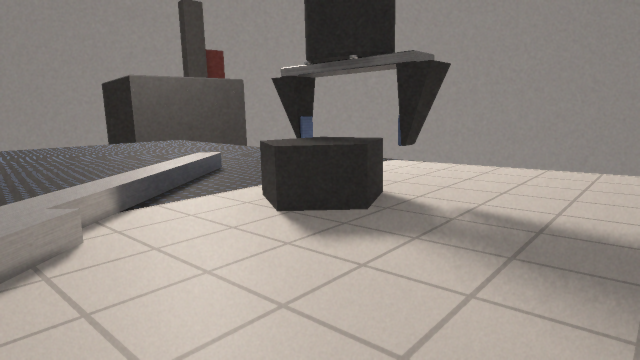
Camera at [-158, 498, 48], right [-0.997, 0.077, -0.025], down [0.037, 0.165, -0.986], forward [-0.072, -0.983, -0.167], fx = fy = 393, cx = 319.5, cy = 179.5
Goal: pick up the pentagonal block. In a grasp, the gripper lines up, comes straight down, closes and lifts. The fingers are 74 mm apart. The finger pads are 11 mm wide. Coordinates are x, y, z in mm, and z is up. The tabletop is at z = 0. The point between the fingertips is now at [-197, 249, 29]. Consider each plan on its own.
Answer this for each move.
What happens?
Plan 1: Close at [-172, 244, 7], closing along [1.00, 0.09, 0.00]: It slips out as the fingers close.
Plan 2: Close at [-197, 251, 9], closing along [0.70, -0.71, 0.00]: It's held firmly, and lifts cleanly.
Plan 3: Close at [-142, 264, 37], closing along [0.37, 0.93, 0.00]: The fingers miss it, and close on air.
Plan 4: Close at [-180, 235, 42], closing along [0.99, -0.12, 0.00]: The fingers miss it, and close on air.
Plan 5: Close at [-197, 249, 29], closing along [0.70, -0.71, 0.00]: It's held firmly, and lifts cleanly.
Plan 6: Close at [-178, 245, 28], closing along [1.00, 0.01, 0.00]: It slips out as the fingers close.
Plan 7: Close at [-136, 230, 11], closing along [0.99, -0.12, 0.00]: A finger hits the pentagonal block on the way in.
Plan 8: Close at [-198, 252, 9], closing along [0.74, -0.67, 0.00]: It's held firmly, and lifts cleanly.
